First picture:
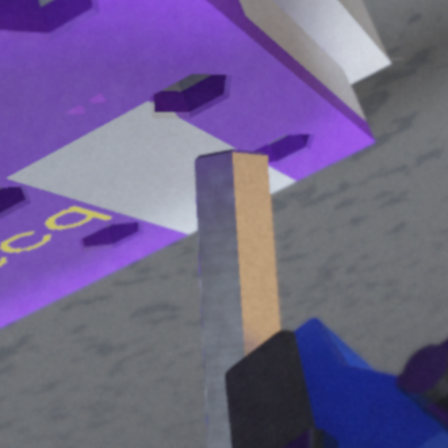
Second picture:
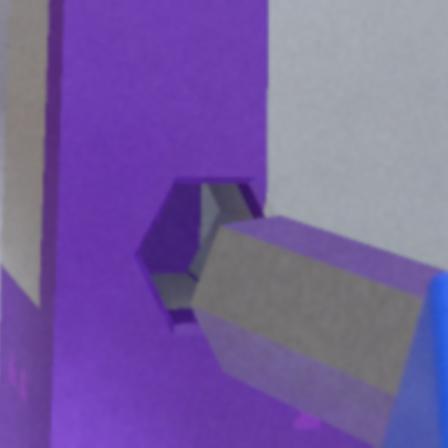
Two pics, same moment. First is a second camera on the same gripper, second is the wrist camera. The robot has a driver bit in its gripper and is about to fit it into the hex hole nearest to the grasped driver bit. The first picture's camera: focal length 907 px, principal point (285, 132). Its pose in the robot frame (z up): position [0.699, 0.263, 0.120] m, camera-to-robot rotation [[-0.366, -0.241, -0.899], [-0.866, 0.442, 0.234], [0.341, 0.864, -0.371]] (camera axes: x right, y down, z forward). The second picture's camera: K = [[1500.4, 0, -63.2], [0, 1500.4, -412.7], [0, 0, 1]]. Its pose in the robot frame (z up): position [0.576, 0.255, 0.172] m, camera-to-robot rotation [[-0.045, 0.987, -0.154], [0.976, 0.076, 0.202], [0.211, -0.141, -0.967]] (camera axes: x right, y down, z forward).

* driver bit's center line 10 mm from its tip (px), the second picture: (364, 337)
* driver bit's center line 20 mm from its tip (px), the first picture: (240, 329)
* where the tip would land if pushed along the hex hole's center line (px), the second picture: (190, 247)
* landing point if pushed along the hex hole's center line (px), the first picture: (205, 91)

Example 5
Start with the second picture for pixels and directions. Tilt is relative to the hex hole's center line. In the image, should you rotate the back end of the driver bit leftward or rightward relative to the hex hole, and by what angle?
Leftward, 17°

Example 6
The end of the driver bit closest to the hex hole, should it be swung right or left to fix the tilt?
It should be swung right.
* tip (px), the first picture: (230, 158)
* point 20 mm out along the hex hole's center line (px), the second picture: (355, 359)
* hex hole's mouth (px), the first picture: (191, 96)
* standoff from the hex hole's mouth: 9 mm

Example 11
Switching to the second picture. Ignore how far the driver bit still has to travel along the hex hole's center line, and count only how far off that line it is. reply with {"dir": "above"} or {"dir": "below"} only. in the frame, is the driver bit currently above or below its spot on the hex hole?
{"dir": "above"}

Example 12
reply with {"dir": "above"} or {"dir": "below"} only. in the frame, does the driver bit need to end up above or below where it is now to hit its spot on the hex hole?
{"dir": "below"}
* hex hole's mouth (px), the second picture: (215, 255)
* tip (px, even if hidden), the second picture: (246, 289)

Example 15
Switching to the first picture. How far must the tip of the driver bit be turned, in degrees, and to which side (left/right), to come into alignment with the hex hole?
16 degrees, left

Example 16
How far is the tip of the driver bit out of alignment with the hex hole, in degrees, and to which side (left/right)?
16 degrees, right
